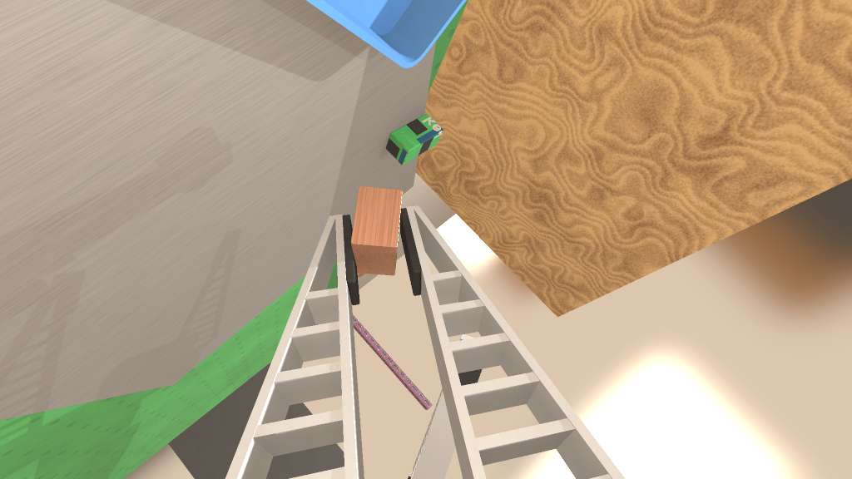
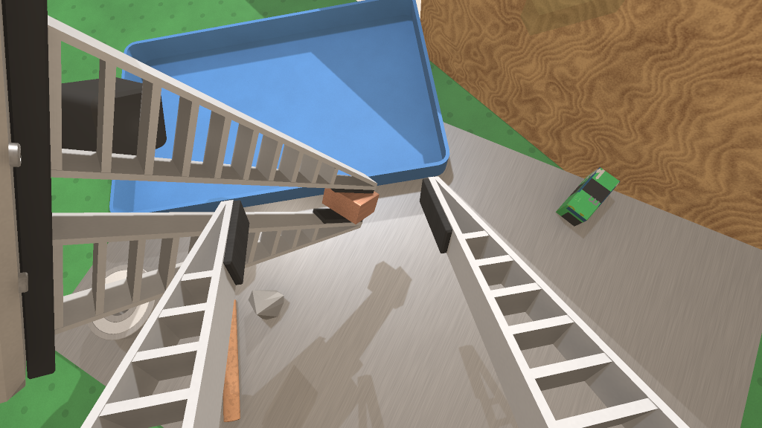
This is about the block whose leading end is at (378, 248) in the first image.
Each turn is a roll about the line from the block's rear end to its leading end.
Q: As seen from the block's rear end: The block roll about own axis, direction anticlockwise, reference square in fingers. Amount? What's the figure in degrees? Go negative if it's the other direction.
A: -13
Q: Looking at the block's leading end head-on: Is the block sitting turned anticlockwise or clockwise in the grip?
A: Anticlockwise
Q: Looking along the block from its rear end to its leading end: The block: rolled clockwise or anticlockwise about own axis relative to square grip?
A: Clockwise
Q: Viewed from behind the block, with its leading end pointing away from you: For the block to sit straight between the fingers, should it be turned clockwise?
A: No
